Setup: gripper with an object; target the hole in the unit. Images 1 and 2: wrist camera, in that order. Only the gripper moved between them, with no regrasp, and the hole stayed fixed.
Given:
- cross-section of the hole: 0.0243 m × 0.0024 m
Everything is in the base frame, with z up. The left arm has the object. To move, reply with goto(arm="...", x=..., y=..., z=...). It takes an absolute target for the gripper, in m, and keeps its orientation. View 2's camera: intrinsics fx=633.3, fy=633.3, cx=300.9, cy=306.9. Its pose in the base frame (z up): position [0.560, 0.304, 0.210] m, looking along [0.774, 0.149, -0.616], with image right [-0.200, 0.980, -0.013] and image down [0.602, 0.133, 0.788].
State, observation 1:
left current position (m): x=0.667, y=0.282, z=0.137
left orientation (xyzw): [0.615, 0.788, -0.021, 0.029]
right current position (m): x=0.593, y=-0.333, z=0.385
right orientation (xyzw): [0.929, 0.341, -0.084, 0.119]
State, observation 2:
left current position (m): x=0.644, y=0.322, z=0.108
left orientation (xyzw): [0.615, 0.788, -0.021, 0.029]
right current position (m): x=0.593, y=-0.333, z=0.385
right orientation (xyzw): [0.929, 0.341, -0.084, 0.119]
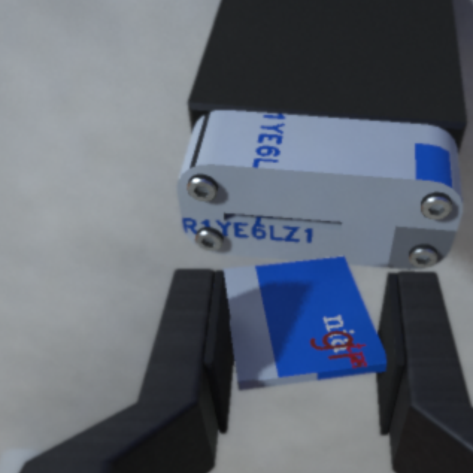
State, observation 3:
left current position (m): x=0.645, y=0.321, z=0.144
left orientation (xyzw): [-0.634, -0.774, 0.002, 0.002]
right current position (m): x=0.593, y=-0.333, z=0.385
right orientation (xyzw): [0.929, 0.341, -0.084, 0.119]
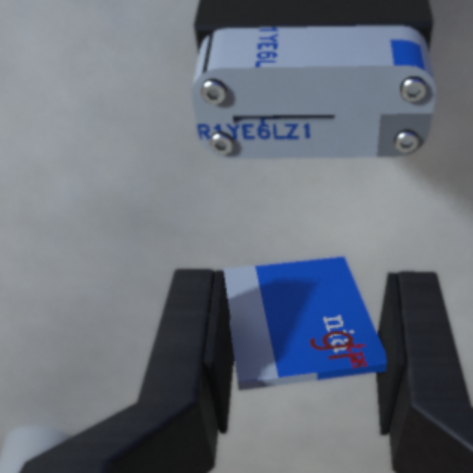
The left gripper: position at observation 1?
x=0.667, y=0.282, z=0.137
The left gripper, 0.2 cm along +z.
goto(arm="left", x=0.645, y=0.321, z=0.146)
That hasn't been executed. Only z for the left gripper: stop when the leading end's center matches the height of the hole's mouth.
goto(arm="left", x=0.645, y=0.321, z=0.098)
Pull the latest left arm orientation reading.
[-0.634, -0.774, 0.002, 0.002]
